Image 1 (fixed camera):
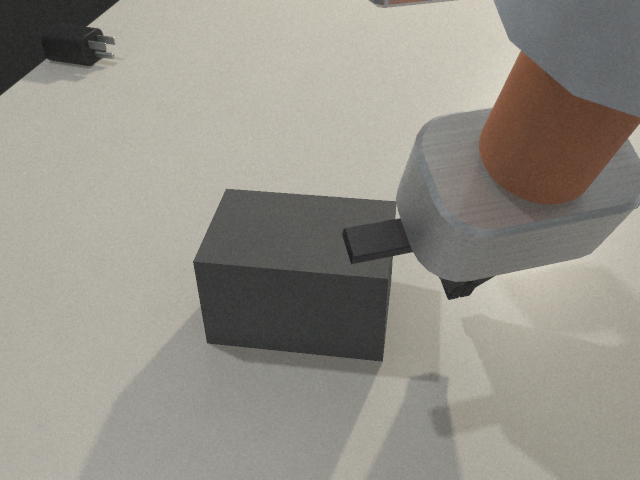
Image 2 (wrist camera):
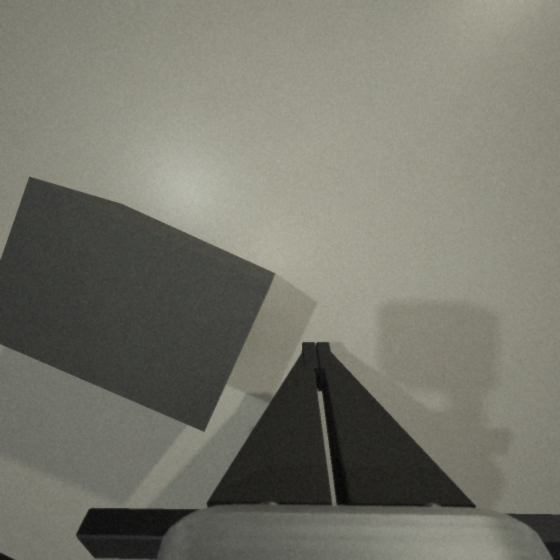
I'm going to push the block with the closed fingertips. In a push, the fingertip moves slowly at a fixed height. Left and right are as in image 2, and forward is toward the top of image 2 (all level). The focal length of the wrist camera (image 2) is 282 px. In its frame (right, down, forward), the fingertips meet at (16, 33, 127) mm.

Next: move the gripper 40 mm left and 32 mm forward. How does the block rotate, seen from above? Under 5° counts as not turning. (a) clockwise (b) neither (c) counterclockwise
c
